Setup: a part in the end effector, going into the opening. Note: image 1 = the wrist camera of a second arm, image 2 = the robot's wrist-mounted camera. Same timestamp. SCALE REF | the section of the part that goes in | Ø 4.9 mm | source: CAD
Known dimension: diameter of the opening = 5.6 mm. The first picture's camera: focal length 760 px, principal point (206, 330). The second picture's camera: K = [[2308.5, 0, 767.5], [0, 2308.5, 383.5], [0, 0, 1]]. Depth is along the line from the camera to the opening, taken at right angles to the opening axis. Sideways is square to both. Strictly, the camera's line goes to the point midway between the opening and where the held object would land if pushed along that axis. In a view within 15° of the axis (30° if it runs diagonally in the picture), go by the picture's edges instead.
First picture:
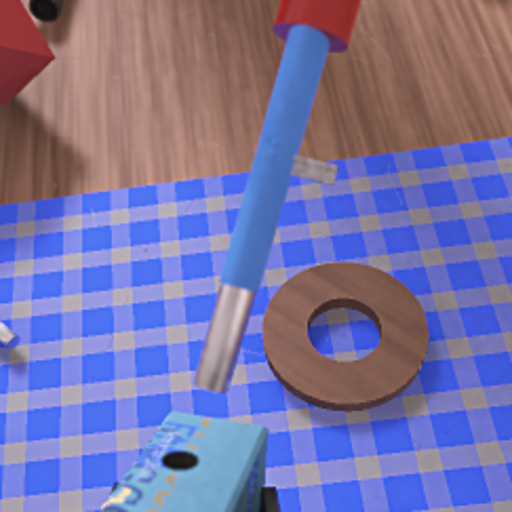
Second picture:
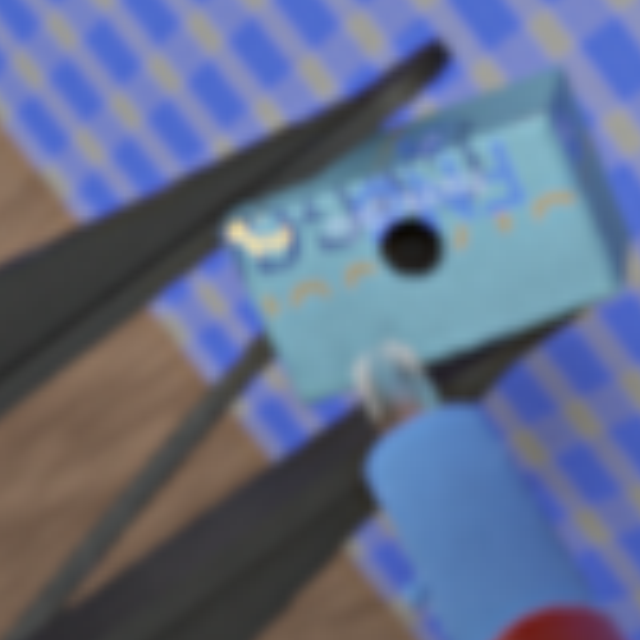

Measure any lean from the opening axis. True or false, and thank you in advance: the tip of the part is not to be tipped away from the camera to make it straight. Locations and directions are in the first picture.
False
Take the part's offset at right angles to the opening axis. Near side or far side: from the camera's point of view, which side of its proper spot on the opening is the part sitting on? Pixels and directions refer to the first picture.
Near side
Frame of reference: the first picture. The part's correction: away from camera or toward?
Away from the camera.
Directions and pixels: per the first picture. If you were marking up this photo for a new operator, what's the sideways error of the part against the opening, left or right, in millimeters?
Right, 4 mm
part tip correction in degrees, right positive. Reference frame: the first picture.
14.1
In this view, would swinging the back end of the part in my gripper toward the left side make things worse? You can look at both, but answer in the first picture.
No
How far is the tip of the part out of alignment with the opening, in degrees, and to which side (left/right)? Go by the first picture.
14.1 degrees, left
